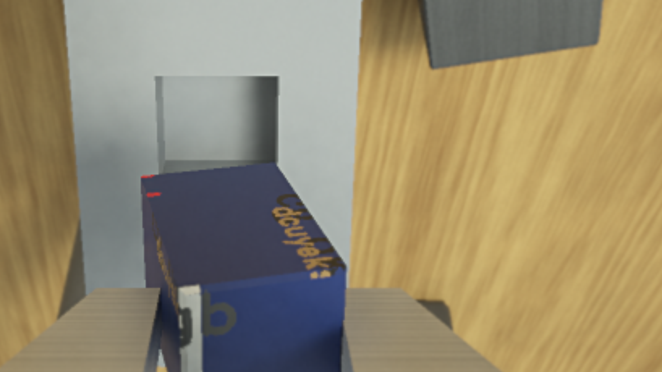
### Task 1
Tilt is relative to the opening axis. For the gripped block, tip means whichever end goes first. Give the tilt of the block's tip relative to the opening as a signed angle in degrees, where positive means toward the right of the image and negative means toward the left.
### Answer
-14°
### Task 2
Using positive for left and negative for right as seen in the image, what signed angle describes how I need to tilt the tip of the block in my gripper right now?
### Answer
-14°
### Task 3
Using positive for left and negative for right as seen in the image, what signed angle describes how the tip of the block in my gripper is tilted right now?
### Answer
14°
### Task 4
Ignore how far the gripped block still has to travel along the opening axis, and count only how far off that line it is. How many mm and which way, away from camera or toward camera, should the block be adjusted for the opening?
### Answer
3.4 mm away from the camera.
